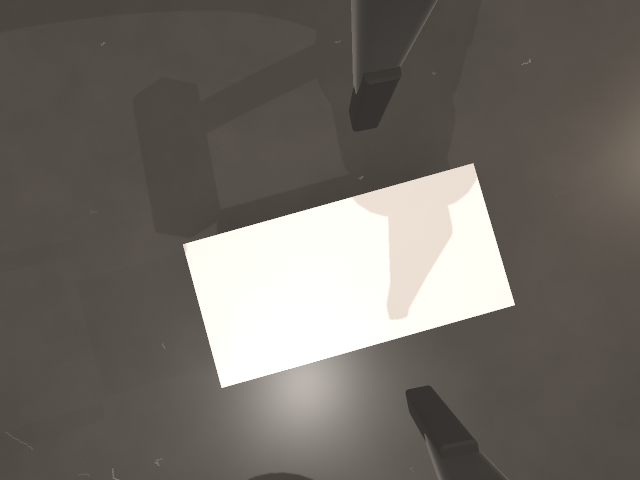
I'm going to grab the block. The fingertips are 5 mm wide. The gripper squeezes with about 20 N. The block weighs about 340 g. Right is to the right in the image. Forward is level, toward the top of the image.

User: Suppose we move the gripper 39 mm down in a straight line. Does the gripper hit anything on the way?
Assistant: No
